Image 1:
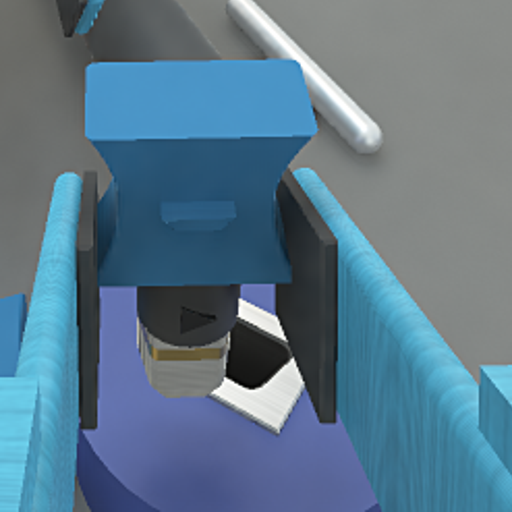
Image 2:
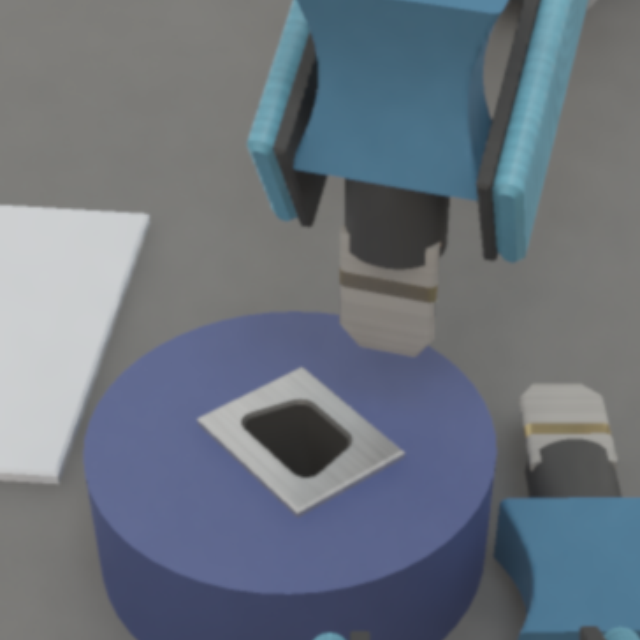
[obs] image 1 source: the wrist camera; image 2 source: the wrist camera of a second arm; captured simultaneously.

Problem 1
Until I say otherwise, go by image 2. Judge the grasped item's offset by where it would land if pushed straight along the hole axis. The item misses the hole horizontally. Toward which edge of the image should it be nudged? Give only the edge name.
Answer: left
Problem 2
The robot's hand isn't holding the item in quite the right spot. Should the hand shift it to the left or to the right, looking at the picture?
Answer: It should shift it to the left.
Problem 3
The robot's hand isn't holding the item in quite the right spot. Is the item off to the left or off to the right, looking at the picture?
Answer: It's off to the right.
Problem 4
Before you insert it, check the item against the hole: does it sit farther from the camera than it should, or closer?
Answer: Farther
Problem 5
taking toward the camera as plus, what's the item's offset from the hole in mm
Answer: -9.8 mm
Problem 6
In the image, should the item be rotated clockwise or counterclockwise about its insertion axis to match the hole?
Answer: clockwise
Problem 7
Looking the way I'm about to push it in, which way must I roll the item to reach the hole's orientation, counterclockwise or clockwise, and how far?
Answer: Clockwise, 34.5°.
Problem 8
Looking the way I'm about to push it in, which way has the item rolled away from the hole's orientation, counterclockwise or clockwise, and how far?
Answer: Counterclockwise, 34.5°.
